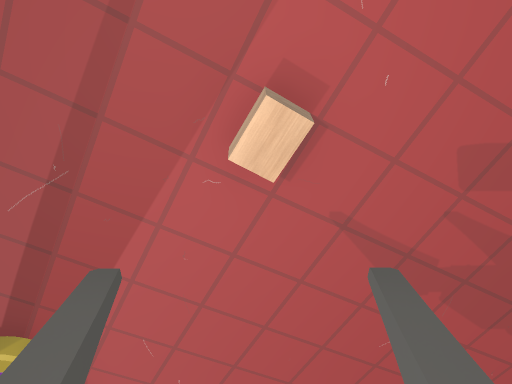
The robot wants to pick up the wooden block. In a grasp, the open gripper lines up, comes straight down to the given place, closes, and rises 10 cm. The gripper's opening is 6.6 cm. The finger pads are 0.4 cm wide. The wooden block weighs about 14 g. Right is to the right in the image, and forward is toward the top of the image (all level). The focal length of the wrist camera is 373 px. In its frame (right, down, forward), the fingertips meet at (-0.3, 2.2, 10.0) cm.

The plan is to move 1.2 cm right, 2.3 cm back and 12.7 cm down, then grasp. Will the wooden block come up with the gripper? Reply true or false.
true

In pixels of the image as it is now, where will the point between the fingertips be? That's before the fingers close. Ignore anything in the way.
(266, 155)

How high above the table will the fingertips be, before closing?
1.1 cm
